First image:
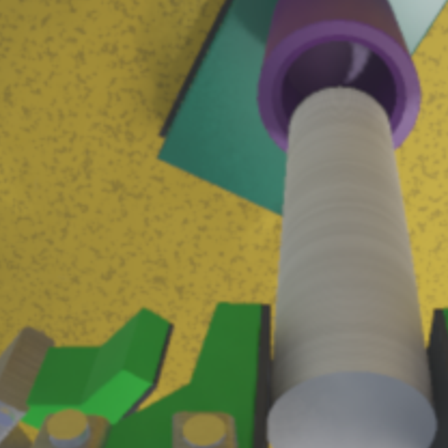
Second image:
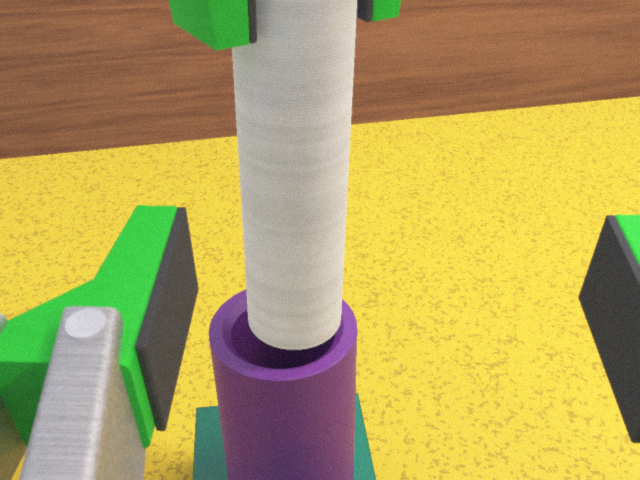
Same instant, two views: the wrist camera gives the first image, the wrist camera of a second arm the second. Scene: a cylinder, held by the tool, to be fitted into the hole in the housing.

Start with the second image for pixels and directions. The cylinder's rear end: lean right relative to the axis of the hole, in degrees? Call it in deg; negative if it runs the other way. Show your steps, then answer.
Tip at (294, 316)
50 mm back along its center line: (293, 128)
If it were straight, that would be at (286, 123)
The difference has a component of 6.9 px right
At about 5.08 px/mm, that's 6.9 / 5.08 = 1.4 mm
Its rear end leans asin(1.4 / 50) = 2° that way, so its tip points left
Answer: 2
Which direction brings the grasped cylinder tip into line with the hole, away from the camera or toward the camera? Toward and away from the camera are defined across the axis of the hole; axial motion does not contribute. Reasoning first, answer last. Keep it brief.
The second image: tip at (294, 316), hole at (283, 325)
The first image: tip at (339, 133), hole at (339, 98)
Let g be the gap along the axis, d the offset away from the second image's camera, and s the offset to the right in the second image
s ≈ 2.9 mm
In the second image it looks 2.0 mm out along the axis: 0.75 g + 0.66 d - 0.01 s = 2.0
In the first image it looks 7.7 mm out along the axis: 0.36 g - 0.76 d + 0.54 s = 7.7
Solving: g = 6.9 mm, d = -4.8 mm
Answer: Away
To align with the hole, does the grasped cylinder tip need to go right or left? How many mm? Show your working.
Tip at (294, 316), hole at (283, 325)
Gap along the axis ≈ 6.9 mm
Pushed straight in, it lands at (295, 337)
Its miss has a component of 11.9 px right
Scale that way ≈ 4.04 px/mm
Offset = 11.9 / 4.04 = 2.9 mm
Answer: Left, 2.9 mm
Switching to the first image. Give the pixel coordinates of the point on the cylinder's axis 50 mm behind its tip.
(346, 269)
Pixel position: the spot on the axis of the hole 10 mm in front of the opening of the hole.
(340, 115)
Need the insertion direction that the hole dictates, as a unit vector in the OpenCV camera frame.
[0.05, -0.63, 0.78]
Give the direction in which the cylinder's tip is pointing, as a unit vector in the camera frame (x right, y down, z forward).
[0.05, -0.67, 0.74]
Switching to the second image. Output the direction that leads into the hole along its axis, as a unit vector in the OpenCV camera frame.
[0.01, 0.83, 0.56]
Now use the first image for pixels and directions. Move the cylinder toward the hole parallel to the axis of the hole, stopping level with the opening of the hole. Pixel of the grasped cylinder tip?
(338, 121)
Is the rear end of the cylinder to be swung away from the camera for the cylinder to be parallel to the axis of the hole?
No
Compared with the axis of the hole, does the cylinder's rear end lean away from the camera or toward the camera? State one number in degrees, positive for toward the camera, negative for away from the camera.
-3
